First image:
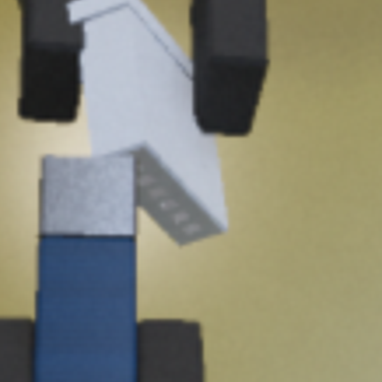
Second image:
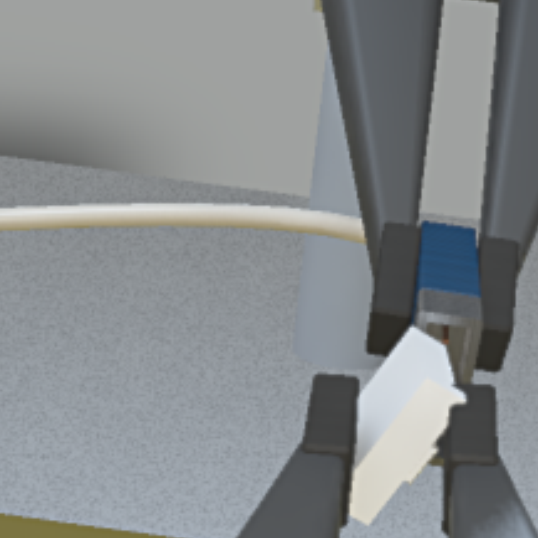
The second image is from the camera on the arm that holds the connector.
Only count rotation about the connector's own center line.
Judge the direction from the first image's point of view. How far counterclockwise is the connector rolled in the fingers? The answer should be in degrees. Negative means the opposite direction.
31.9
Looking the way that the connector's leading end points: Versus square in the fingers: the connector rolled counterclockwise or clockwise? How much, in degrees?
31.9 degrees clockwise
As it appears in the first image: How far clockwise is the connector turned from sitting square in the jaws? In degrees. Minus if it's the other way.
-31.9
